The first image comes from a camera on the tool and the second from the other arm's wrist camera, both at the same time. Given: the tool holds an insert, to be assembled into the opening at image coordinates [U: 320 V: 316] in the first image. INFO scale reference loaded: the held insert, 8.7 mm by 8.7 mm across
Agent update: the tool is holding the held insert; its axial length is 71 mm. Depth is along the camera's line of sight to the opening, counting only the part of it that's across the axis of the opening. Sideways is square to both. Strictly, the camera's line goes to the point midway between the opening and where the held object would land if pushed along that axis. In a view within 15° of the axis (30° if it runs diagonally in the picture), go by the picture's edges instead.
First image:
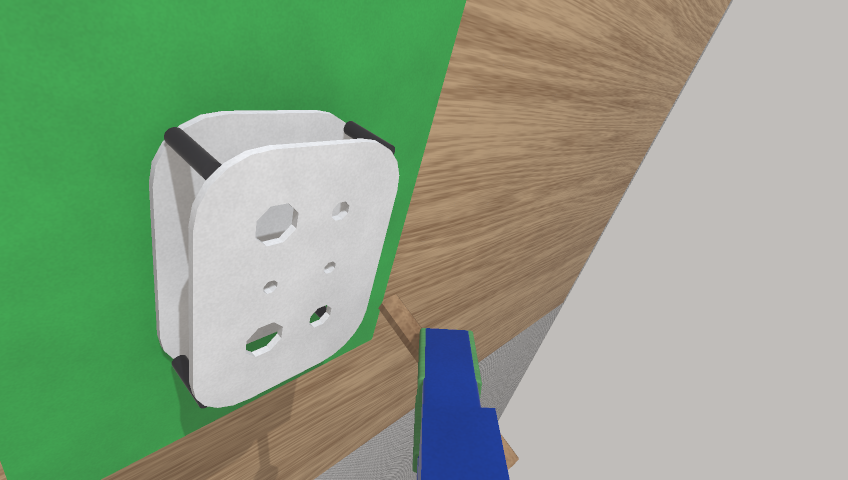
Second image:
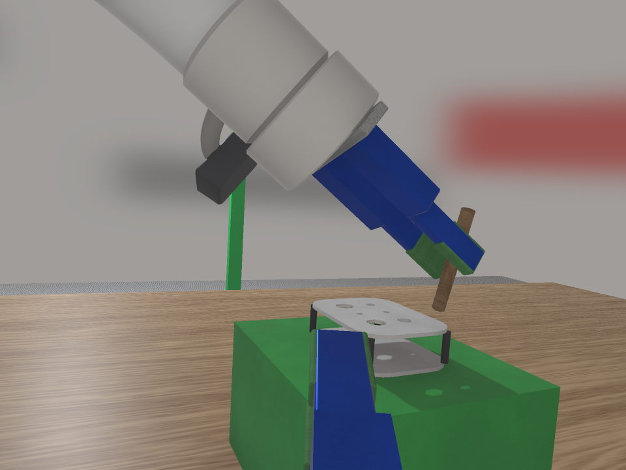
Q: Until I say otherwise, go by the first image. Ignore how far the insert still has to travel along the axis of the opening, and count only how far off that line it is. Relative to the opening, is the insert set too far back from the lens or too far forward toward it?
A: Too far back from the lens, 18 mm.

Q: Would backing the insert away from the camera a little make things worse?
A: Yes

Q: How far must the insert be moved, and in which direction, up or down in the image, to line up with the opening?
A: 20 mm down

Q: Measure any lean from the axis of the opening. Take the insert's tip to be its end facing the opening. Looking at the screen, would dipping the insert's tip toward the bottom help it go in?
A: Yes

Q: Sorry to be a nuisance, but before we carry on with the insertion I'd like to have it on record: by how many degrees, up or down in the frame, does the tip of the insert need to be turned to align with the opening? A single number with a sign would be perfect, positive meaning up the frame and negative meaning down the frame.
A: -11.5°

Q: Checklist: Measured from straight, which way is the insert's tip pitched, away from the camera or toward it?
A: The tip is pitched 12.7° toward the camera.
